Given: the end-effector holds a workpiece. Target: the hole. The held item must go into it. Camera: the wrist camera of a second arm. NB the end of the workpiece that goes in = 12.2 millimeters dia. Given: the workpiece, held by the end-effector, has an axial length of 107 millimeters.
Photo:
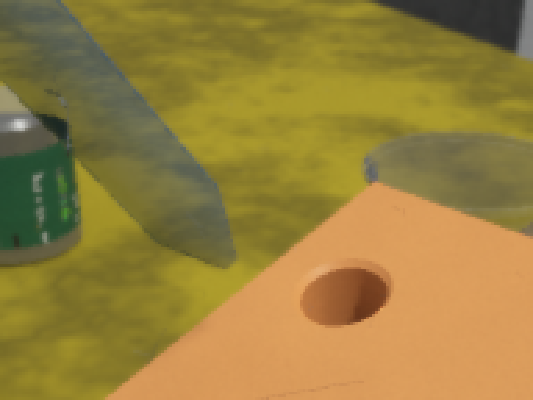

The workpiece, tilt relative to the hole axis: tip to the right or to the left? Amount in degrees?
21.8° right

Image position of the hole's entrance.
(342, 291)

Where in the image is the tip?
(229, 261)

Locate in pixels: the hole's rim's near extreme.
(351, 319)

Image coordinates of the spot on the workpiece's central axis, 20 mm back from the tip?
(145, 169)

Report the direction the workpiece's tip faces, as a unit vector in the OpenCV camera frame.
[0.57, 0.56, 0.60]

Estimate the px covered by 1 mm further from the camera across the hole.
4.1

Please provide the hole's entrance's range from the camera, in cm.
14.8 cm

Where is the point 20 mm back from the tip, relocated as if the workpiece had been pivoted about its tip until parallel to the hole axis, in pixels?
(194, 148)

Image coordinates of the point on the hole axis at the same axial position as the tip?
(332, 240)

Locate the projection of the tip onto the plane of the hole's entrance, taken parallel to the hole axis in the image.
(243, 310)
